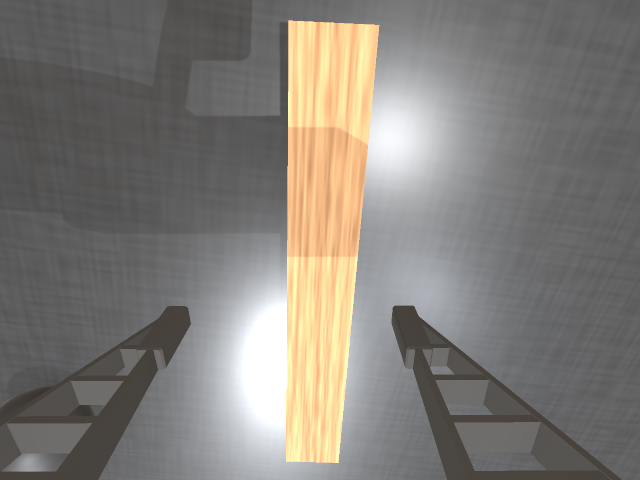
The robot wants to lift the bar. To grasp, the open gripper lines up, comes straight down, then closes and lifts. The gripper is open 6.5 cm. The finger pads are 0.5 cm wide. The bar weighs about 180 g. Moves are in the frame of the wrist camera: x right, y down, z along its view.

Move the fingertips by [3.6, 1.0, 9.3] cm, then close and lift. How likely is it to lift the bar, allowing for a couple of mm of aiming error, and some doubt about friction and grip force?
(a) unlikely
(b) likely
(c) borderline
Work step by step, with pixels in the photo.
Open fingertips: [310, 298] and [420, 298]
Their height above the table: 2.3 cm
Way in: a finger hits the bar at [308, 299].
Answer: a

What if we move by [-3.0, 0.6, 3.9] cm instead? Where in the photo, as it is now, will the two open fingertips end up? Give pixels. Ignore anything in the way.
[154, 310] and [303, 310]

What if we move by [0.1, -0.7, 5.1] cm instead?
[233, 277] and [371, 276]
